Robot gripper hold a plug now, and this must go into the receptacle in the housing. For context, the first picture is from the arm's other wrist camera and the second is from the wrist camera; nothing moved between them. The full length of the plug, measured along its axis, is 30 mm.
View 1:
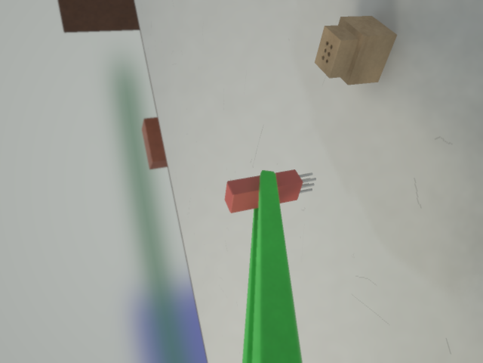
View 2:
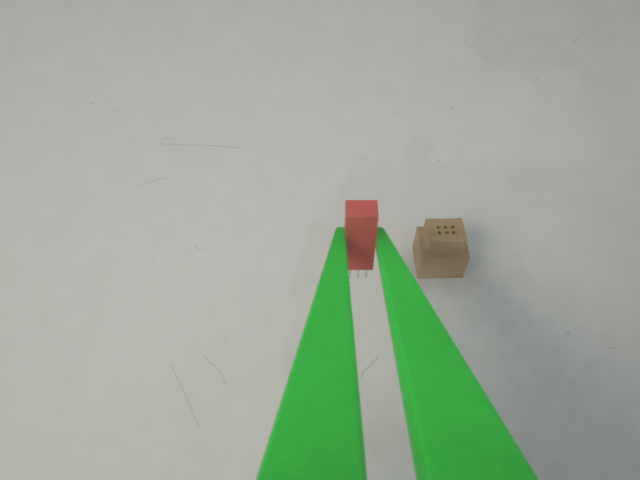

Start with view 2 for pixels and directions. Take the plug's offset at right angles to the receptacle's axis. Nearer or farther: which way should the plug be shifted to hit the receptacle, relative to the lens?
Farther
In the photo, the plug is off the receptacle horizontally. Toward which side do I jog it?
The right side
